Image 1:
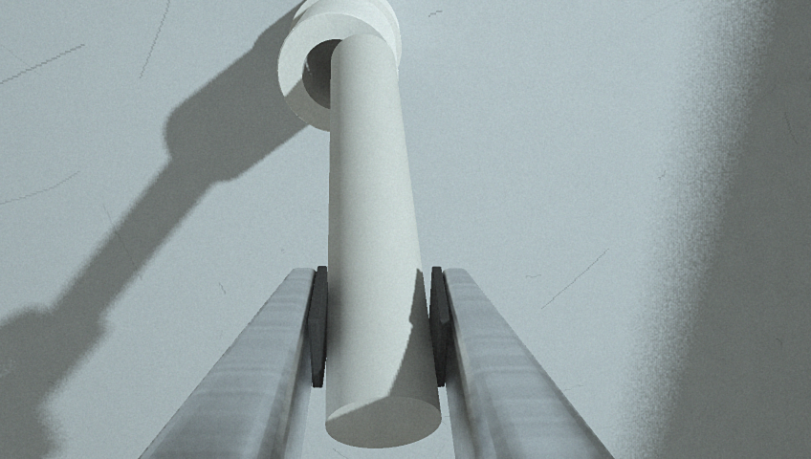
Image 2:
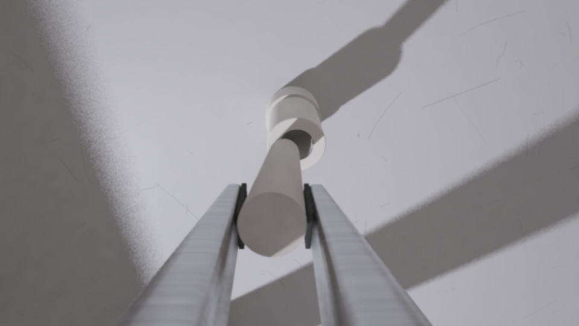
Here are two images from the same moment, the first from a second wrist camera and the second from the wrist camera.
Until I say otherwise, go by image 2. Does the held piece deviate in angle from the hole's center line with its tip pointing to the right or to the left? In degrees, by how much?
1 deg right
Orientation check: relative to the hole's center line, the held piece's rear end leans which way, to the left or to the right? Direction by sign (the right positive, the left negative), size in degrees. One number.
-1
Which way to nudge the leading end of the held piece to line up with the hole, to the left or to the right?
right
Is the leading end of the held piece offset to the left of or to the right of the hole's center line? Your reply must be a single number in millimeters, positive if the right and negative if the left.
-7.5
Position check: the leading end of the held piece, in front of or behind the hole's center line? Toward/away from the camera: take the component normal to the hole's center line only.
behind
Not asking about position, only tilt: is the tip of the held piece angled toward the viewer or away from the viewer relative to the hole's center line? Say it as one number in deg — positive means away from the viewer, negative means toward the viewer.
18
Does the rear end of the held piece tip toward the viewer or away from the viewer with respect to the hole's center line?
toward
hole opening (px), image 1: [337, 75]
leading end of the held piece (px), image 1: [363, 63]
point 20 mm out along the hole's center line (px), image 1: [332, 96]
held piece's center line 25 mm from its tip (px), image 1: [366, 119]
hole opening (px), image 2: [296, 145]
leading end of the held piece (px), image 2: [284, 154]
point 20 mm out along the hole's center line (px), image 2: [298, 162]
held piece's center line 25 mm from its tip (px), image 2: [282, 163]
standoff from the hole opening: 2.7 mm
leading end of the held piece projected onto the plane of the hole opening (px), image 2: [283, 151]
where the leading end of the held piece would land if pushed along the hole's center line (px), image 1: [363, 61]
